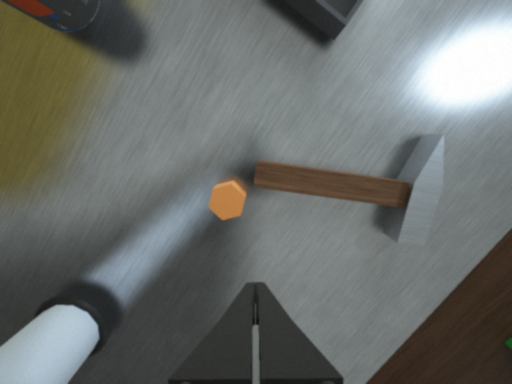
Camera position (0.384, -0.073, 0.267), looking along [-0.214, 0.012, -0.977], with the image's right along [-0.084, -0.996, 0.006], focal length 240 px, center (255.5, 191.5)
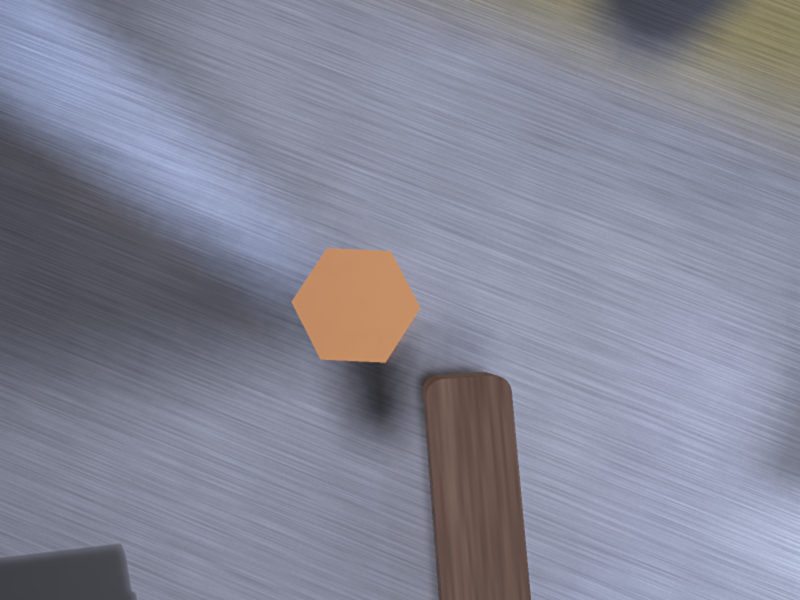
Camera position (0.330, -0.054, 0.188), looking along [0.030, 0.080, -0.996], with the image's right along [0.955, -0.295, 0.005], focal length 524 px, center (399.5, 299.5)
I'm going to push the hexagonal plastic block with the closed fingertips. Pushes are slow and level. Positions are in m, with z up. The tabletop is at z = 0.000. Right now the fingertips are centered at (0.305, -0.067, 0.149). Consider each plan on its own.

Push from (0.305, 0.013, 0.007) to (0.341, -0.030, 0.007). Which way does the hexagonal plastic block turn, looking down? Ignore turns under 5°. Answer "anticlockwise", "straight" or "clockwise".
clockwise

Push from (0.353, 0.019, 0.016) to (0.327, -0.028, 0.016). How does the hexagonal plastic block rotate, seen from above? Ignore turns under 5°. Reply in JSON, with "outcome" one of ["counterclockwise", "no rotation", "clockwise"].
{"outcome": "no rotation"}

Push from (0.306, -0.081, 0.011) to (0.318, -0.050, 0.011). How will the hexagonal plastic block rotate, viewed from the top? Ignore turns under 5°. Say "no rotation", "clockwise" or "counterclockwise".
no rotation

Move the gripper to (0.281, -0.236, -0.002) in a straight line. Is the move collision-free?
No

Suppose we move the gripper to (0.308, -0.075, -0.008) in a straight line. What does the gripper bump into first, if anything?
The table
